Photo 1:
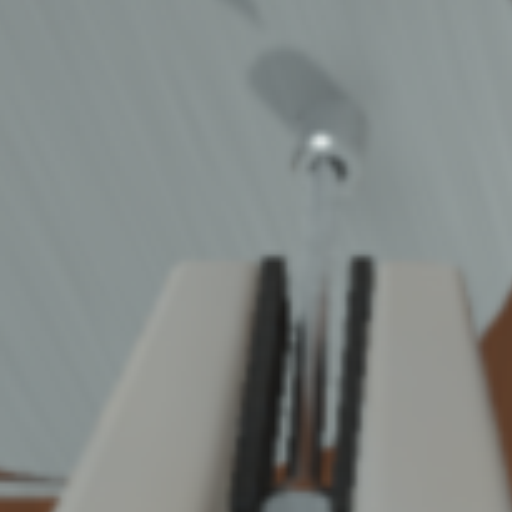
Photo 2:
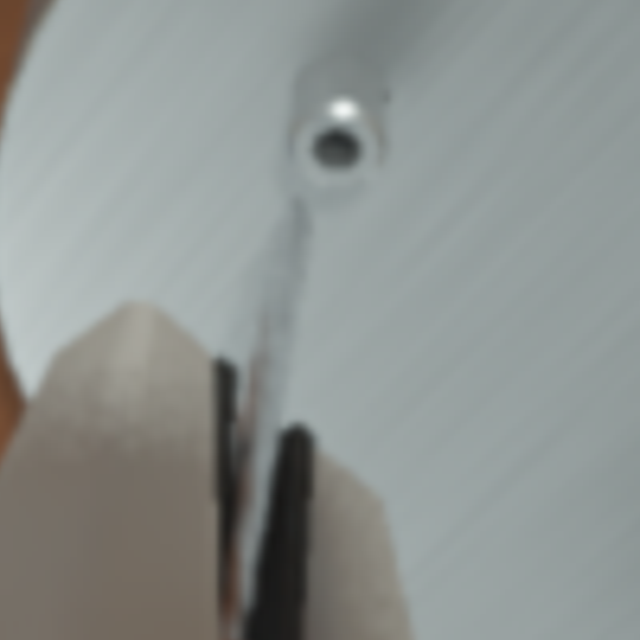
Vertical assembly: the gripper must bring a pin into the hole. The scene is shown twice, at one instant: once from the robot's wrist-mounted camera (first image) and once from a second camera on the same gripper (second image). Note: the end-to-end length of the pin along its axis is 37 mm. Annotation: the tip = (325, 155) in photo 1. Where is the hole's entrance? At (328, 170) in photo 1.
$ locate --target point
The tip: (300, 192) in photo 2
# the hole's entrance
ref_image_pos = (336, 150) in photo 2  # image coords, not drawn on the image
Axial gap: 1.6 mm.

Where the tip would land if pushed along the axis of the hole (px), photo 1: (326, 141)
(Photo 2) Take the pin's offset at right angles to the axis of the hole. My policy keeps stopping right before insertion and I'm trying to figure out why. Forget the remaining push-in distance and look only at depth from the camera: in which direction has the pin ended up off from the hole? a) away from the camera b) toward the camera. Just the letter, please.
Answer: a
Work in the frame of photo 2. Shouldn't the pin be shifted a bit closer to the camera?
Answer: Yes
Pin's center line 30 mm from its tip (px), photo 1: (306, 437)
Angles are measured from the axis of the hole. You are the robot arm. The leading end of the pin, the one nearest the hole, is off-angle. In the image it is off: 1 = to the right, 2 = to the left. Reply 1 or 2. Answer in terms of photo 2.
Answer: 1
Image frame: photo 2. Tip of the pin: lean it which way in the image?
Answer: Left
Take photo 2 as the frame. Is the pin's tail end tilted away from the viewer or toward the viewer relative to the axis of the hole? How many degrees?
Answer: Away, 0.8 degrees
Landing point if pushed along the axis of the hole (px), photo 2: (301, 175)
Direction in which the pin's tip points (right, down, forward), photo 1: [-0.03, -0.67, 0.74]
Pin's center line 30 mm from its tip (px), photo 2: (231, 576)
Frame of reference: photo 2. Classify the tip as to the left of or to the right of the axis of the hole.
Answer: Left
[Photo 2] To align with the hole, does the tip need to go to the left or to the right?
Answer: Right
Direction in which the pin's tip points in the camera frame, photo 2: [0.06, -0.72, 0.69]
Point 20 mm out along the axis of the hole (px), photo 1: (308, 355)
